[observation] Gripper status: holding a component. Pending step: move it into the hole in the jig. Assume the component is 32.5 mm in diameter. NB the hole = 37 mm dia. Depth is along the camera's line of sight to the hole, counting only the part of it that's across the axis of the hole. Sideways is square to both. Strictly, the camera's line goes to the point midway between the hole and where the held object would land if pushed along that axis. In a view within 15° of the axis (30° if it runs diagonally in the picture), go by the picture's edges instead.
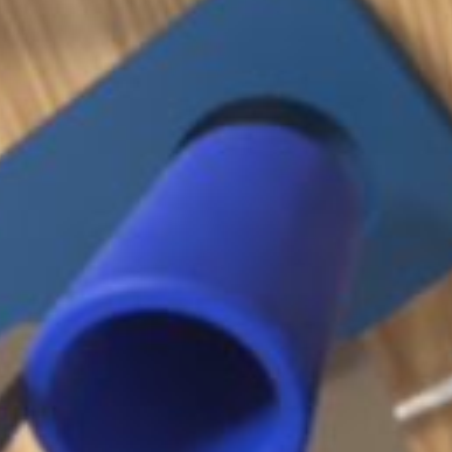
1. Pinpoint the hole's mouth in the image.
(272, 196)

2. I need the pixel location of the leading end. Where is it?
(260, 220)

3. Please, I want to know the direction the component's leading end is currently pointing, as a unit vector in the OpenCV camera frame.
[-0.02, -0.39, 0.92]

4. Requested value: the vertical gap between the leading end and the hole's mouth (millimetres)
19 mm

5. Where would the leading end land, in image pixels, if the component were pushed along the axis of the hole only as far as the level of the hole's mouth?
(278, 183)

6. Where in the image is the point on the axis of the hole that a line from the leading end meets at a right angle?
(254, 235)

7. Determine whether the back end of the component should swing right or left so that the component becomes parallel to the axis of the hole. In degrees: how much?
right, 0.6°

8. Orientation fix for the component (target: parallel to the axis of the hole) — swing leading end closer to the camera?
no

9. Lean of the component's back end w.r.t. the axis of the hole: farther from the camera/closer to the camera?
farther

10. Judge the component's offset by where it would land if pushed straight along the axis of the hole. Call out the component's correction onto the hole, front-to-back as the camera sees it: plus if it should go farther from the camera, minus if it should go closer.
+3 mm

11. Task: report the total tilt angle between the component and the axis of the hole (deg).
2.3°
